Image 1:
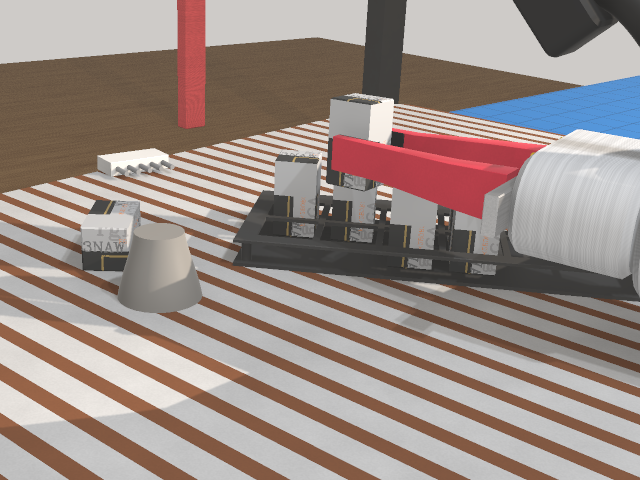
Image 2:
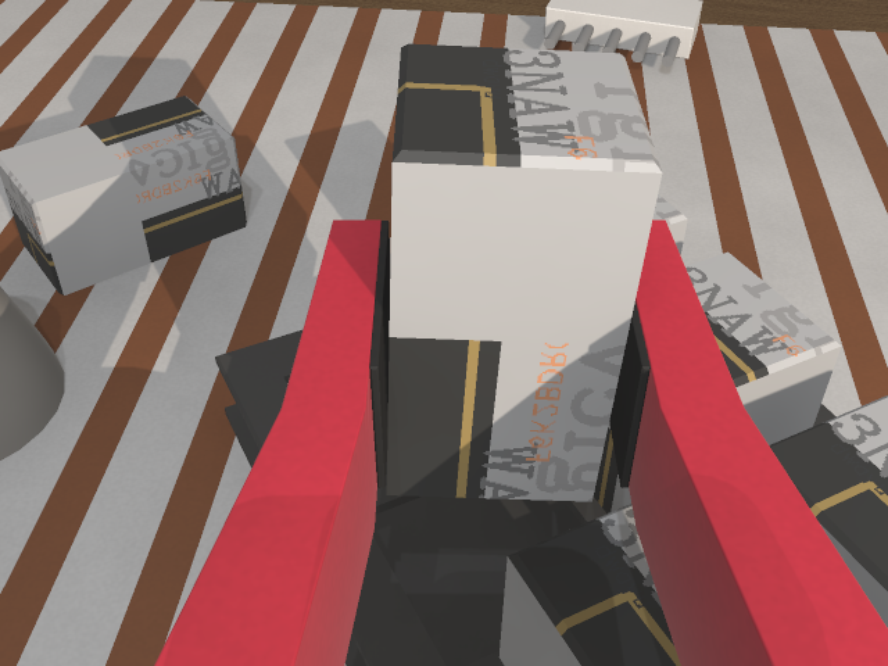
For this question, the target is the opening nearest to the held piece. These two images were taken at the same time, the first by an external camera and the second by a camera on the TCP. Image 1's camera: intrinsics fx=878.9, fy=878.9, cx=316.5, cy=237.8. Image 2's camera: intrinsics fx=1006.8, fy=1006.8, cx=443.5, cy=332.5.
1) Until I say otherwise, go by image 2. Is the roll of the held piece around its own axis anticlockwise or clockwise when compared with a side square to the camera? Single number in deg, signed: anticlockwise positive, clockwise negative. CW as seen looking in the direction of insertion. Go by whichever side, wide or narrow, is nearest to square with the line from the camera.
6
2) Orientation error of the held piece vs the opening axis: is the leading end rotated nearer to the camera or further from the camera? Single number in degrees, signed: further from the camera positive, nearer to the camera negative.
-1
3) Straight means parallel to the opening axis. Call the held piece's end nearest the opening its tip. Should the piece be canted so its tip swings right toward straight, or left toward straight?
Right
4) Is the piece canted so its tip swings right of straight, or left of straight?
Left
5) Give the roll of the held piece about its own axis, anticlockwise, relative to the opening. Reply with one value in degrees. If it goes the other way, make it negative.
-27
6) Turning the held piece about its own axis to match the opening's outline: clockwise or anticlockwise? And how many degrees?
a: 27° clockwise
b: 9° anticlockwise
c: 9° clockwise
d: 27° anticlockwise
d
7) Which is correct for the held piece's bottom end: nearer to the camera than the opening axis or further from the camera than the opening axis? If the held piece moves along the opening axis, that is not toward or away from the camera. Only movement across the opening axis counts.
nearer
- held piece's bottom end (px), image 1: (356, 183)
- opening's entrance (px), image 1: (349, 233)
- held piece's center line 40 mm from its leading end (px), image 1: (362, 100)
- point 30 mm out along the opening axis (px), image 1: (353, 174)
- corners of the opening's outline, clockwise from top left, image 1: (325, 221), (378, 226), (375, 245), (318, 240)
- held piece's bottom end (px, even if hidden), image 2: (485, 429)
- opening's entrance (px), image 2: (494, 548)
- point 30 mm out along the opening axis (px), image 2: (504, 387)
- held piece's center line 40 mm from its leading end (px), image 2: (519, 110)
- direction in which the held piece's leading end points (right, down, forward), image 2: [-0.05, 0.77, 0.64]
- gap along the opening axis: 26.8 mm
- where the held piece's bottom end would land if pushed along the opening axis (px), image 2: (478, 571)
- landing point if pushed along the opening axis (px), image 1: (353, 235)
